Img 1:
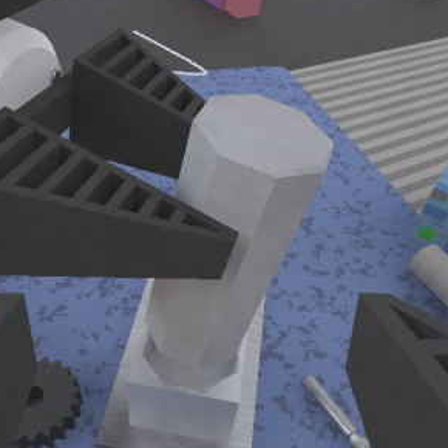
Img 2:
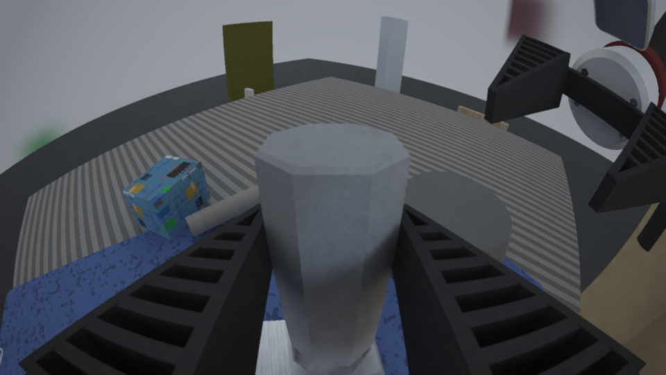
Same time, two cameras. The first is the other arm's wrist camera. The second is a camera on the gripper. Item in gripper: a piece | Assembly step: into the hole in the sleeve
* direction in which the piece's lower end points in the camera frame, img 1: [-0.21, 0.68, 0.70]
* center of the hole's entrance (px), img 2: (330, 341)
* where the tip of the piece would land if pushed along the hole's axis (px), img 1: (191, 347)
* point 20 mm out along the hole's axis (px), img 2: (331, 327)
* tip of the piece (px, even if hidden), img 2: (332, 332)
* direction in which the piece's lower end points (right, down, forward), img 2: [0.00, 0.88, 0.47]
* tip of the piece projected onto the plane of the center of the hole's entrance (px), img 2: (331, 341)
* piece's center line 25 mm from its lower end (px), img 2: (332, 302)
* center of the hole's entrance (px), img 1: (192, 346)
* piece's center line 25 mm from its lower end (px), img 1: (208, 286)
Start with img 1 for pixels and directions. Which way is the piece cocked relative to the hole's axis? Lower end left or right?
left
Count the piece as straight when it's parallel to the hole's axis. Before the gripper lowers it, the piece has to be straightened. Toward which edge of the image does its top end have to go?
Left
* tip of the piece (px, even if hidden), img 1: (194, 326)
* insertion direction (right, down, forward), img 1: [-0.06, 0.70, 0.71]
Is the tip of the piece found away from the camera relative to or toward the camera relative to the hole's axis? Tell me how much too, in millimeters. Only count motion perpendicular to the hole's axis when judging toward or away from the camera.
0.5 mm toward
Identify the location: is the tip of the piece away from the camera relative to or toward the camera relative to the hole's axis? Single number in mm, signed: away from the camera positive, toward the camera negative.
-0.5
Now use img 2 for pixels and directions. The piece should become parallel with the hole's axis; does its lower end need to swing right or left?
left
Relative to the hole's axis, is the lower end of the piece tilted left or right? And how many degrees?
3° right
